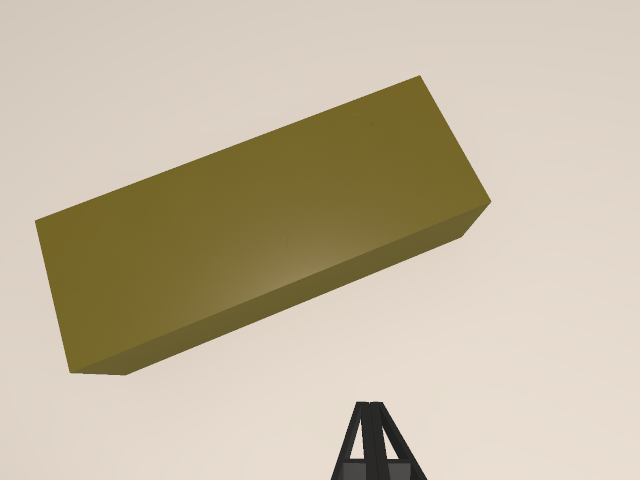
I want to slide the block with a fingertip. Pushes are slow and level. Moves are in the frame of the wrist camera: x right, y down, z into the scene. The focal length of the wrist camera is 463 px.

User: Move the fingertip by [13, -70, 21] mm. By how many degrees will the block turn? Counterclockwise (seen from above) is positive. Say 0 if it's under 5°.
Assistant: 16

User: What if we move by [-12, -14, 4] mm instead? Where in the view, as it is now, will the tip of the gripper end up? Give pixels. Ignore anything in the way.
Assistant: [331, 363]

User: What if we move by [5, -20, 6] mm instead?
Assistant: [382, 342]

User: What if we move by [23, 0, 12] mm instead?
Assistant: [431, 396]
